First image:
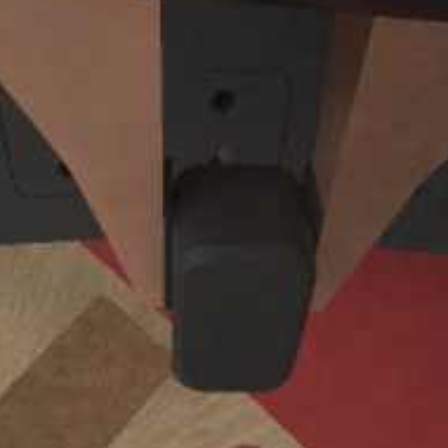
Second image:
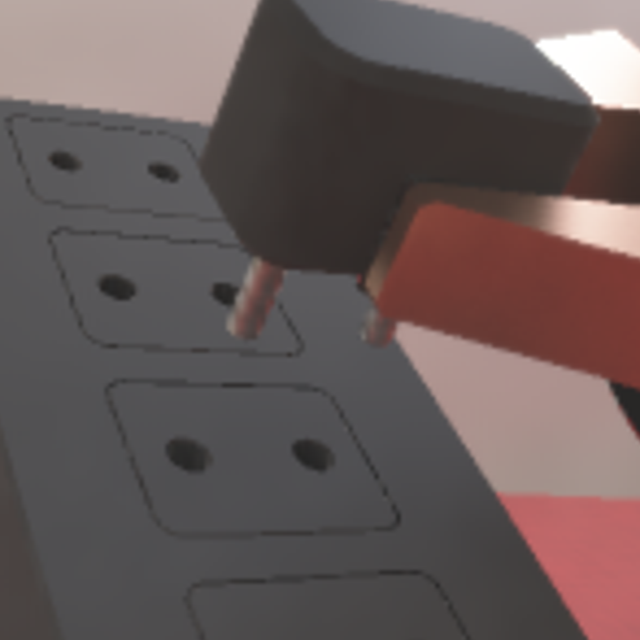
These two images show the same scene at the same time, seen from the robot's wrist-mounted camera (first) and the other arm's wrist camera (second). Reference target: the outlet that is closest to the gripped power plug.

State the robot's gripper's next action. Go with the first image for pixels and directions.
It's lined up and straight, so slide it straight in.
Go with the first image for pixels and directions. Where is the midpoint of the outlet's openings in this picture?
(222, 135)
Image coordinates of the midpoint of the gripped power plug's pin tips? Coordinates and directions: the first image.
(227, 187)
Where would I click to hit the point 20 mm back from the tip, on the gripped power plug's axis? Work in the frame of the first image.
(232, 249)
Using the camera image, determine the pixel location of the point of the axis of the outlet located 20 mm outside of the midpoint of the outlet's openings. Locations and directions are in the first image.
(227, 186)
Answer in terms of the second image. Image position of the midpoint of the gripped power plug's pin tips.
(309, 335)
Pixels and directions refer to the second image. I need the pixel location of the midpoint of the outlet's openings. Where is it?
(253, 455)
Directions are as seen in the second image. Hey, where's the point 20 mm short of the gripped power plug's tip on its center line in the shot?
(369, 203)
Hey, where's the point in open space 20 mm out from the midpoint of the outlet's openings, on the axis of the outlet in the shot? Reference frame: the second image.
(306, 340)
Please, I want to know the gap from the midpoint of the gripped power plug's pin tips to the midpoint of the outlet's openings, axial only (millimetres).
20.7
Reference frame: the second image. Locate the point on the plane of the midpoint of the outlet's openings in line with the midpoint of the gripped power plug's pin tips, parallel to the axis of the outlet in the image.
(254, 454)
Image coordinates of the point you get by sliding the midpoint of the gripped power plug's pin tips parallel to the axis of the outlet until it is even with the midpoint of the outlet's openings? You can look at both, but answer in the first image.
(222, 135)
